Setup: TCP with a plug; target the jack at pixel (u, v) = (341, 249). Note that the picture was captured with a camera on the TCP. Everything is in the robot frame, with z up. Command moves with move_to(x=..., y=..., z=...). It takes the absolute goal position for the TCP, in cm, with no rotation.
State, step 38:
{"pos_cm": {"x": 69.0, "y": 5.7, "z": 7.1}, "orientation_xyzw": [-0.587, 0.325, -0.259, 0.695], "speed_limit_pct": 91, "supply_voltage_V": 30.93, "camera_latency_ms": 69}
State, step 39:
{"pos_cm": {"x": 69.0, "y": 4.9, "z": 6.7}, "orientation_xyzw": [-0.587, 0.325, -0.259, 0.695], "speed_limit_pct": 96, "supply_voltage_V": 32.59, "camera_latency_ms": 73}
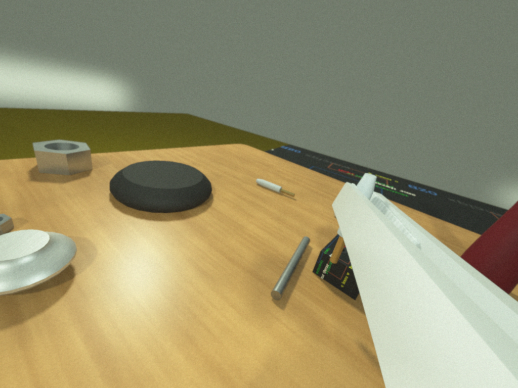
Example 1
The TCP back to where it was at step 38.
move_to(x=69.0, y=5.7, z=7.1)
